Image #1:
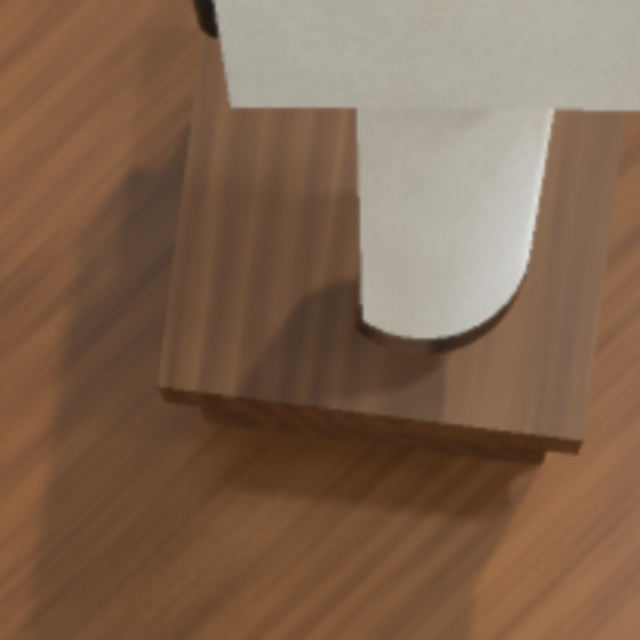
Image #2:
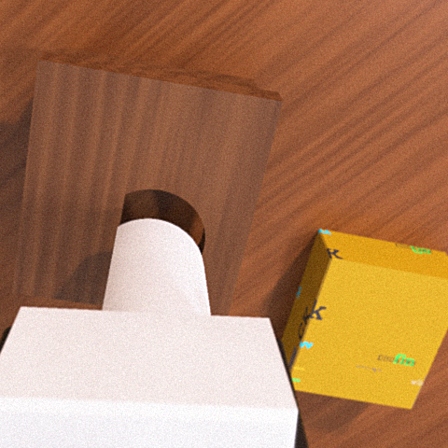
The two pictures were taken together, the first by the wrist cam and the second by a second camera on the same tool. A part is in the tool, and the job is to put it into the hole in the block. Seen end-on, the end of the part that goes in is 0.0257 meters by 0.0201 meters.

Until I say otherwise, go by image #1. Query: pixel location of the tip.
x=424, y=239
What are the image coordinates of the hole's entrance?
x=423, y=250
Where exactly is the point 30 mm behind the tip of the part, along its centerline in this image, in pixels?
x=431, y=75
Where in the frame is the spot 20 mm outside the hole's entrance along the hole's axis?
x=427, y=179
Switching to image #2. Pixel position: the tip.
x=147, y=271
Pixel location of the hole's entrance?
x=150, y=238
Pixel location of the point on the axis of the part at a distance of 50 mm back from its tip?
x=139, y=420
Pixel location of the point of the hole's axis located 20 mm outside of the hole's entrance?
x=147, y=288
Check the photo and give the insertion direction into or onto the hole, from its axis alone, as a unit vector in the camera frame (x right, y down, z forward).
[0.00, -0.35, 0.94]
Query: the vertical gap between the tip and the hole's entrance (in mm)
9.9 mm
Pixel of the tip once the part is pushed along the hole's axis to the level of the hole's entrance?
x=149, y=248
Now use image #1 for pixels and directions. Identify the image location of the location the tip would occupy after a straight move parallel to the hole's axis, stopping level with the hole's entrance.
x=422, y=271
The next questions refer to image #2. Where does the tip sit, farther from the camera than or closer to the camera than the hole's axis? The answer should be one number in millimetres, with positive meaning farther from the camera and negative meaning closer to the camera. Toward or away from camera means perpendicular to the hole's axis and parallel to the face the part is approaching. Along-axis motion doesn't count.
2.7
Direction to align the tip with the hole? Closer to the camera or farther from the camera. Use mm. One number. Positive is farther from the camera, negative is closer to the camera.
-2.7
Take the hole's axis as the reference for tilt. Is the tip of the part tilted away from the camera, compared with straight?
Yes
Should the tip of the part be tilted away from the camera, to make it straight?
No
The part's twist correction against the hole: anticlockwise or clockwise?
The twist correction is clockwise.
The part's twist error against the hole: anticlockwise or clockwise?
The twist error is anticlockwise.
